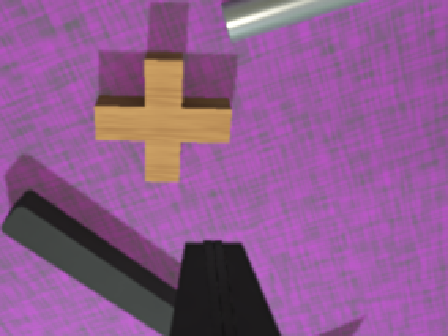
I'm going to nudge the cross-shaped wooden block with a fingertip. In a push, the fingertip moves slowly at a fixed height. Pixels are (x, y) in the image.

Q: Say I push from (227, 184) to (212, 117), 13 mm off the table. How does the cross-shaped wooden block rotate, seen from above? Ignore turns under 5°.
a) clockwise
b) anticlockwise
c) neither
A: b
